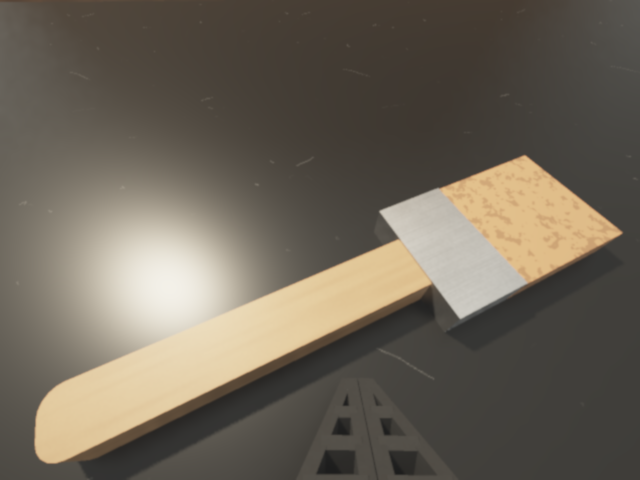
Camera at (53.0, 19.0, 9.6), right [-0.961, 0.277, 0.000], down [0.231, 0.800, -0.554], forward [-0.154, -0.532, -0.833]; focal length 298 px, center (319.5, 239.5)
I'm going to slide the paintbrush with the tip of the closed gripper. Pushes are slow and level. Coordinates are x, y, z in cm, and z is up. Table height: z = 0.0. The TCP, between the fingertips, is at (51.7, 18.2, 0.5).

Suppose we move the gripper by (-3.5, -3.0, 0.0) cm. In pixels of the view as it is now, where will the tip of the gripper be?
(420, 264)

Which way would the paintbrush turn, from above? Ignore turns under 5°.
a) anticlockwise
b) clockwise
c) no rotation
c

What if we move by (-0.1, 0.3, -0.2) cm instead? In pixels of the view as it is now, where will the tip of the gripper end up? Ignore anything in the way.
(361, 398)
